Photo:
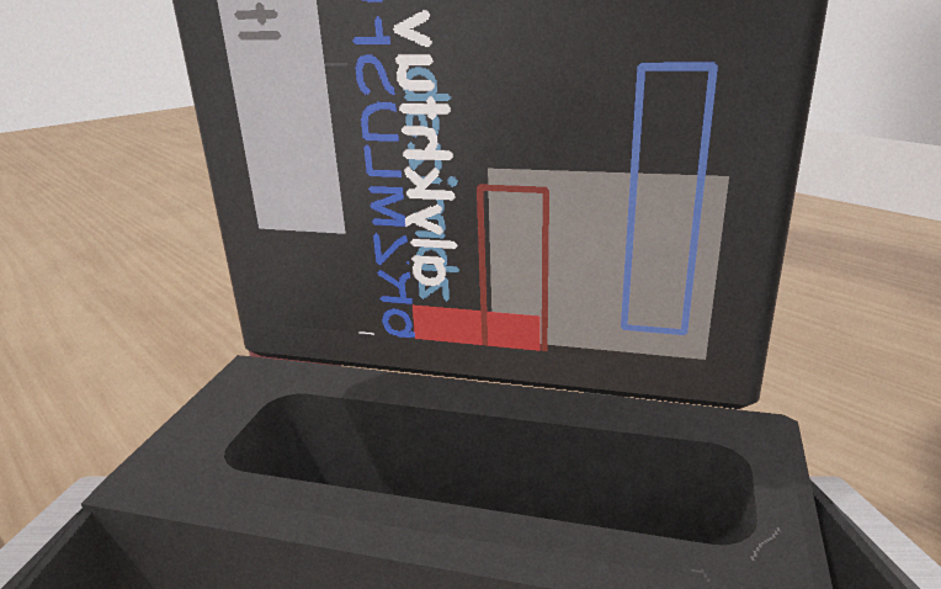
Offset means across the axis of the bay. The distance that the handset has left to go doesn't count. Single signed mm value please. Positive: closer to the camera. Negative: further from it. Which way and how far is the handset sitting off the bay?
-0.6
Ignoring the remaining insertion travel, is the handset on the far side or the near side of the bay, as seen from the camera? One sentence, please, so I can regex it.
It is on the far side.
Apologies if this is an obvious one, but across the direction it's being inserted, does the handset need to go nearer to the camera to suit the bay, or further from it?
nearer
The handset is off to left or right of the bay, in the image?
Right
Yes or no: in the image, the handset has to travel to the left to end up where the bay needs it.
Yes
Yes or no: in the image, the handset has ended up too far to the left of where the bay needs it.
No
